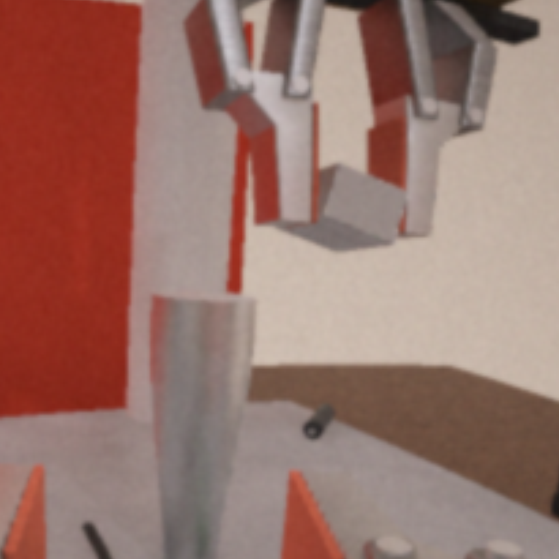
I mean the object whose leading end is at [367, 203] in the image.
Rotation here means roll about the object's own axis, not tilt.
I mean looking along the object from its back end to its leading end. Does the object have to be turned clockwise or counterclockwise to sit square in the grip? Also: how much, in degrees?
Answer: 16 deg clockwise

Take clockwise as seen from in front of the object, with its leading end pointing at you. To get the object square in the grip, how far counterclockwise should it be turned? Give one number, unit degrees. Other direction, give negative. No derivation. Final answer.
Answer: 16
